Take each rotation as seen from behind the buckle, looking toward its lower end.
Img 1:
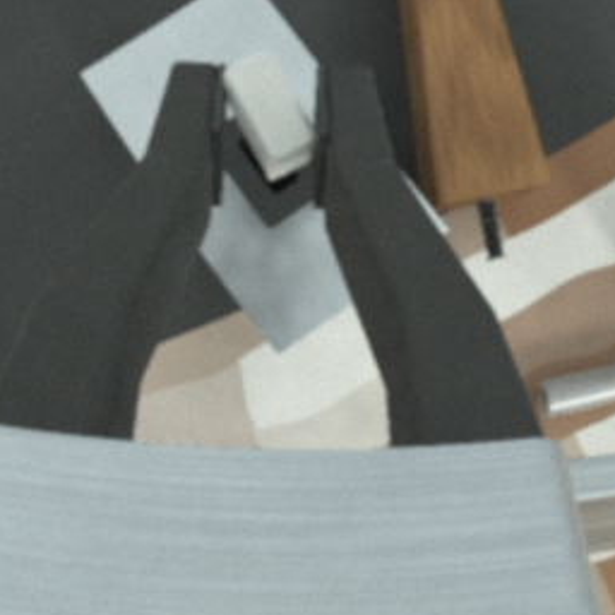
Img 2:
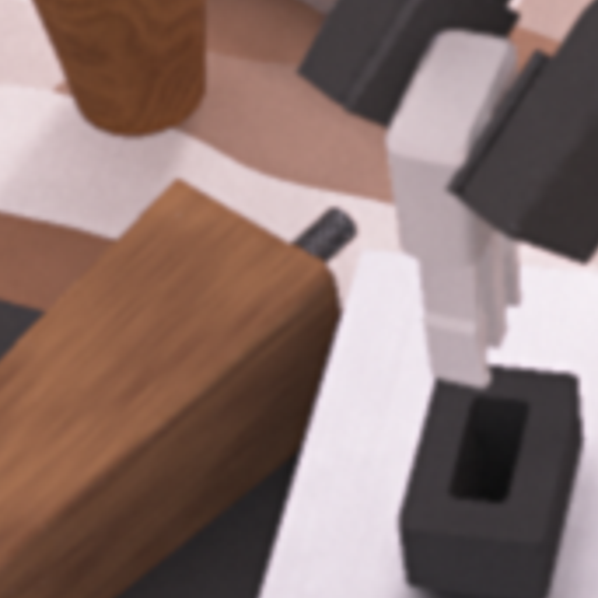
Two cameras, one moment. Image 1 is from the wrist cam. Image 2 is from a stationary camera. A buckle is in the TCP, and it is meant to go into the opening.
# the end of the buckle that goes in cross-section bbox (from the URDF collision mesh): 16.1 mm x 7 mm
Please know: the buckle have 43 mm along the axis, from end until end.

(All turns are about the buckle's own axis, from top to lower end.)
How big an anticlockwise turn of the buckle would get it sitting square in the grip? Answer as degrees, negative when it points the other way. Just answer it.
-30
